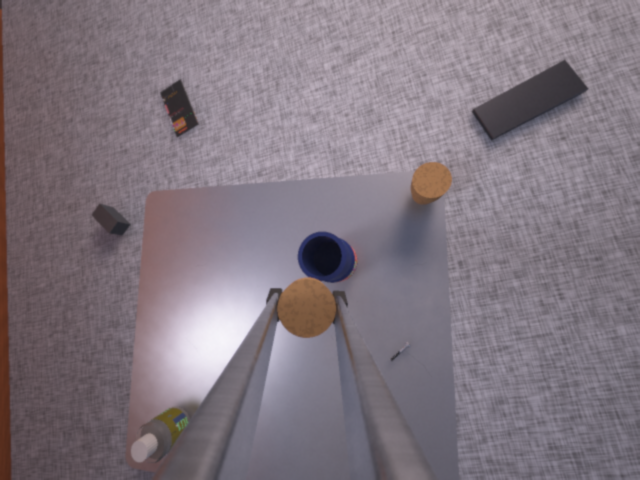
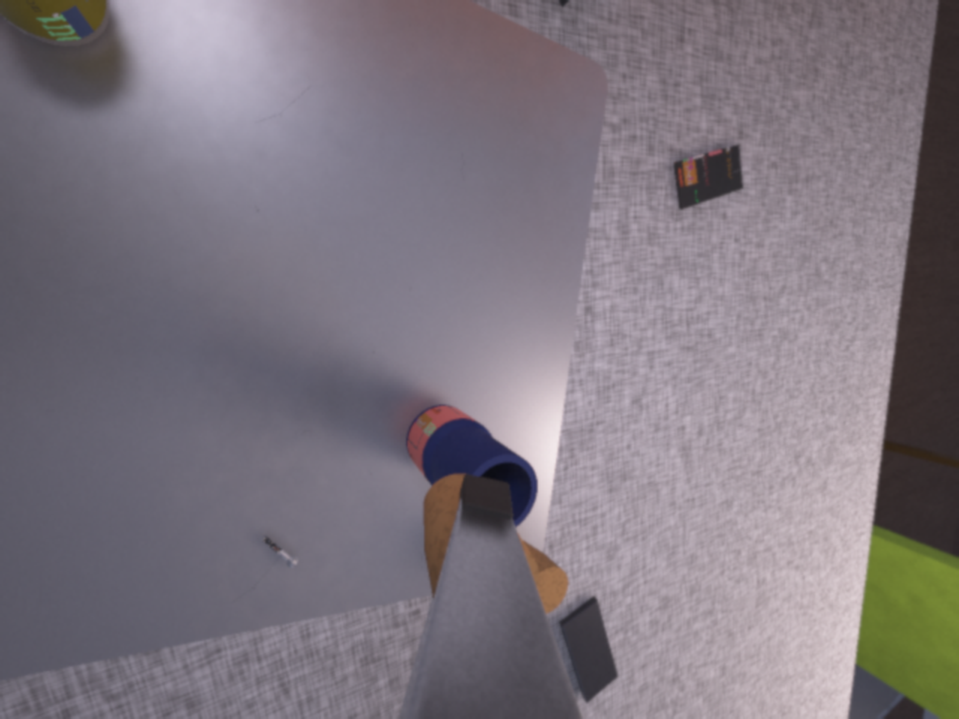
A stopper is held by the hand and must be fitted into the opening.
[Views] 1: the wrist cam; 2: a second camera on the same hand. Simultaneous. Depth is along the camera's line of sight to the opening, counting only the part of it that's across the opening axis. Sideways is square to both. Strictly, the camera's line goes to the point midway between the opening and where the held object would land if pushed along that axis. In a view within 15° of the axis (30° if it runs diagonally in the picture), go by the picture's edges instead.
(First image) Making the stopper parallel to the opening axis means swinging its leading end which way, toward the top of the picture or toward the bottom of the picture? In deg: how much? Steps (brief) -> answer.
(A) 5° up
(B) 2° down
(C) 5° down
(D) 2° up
Leading end at [307, 296]
30 mm back along its center line: [306, 304]
If it were straight, that would be at [294, 300]
The difference has a component of 4.3 px toward the bottom of the picture
At about 1.73 px/mm, that's 4.3 / 1.73 = 2.5 mm
Its rear end leans asin(2.5 / 30) = 5° that way, so its leading end points toward the top of the picture
So: C
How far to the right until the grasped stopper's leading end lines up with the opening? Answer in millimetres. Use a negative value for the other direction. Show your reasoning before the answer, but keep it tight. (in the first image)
Leading end at [307, 296], opening at [321, 256]
Gap along the axis ≈ 13.7 mm
Pushed straight in, it lands at [311, 295]
Its miss has a component of 9.6 px to the left
Scale that way ≈ 1.3 px/mm
Offset = 9.6 / 1.3 = 7.4 mm
So: 7.4
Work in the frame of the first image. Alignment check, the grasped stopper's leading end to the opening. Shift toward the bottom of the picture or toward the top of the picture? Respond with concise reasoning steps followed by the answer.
Leading end at [307, 296], opening at [321, 256]
Gap along the axis ≈ 13.7 mm
Pushed straight in, it lands at [311, 295]
Its miss has a component of 39.1 px toward the bottom of the picture
Scale that way ≈ 1.34 px/mm
Offset = 39.1 / 1.34 = 29.2 mm
So: Up
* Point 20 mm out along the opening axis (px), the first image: [315, 254]
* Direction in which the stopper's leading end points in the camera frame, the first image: [-0.03, 0.03, 1.00]
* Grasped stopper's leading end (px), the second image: [453, 499]
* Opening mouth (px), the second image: [501, 495]
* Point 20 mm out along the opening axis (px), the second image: [525, 517]
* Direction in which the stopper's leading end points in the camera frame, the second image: [-0.30, -0.38, 0.88]
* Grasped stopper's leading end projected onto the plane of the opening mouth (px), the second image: [441, 484]
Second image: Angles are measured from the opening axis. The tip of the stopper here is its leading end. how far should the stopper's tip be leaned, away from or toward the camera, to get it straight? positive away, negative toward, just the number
+6°
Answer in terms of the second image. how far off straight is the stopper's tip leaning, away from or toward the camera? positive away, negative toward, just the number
-6°
